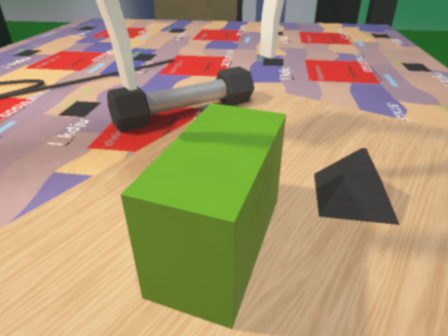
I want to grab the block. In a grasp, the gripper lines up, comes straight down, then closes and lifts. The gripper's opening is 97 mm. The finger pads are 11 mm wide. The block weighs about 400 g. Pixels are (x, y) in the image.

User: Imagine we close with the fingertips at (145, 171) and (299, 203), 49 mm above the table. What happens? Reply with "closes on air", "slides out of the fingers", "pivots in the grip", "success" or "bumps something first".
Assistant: success
